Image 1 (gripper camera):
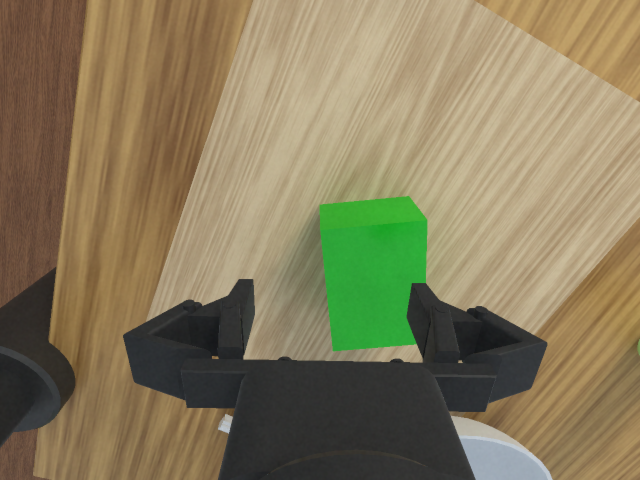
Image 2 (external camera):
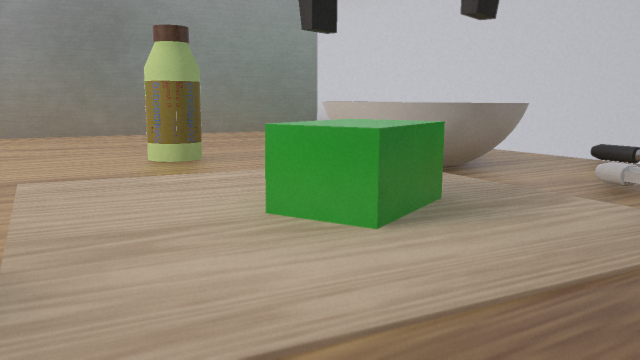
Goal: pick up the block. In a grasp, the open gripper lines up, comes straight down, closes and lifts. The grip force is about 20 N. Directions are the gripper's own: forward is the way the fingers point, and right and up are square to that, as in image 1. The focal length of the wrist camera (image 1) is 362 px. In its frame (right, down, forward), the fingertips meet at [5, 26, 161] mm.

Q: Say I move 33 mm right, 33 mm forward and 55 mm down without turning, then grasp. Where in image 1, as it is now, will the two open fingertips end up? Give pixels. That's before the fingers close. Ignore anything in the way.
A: [322, 344] and [437, 347]

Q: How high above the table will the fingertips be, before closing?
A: 51 mm

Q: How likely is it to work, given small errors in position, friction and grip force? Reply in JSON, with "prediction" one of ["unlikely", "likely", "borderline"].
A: {"prediction": "unlikely"}

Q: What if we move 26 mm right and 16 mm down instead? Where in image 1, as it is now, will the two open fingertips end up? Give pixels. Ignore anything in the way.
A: [311, 327] and [459, 330]

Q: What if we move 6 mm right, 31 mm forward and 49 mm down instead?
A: [276, 339] and [395, 341]

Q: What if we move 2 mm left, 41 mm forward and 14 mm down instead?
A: [263, 278] and [385, 281]

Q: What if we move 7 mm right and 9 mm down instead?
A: [270, 313] and [421, 316]
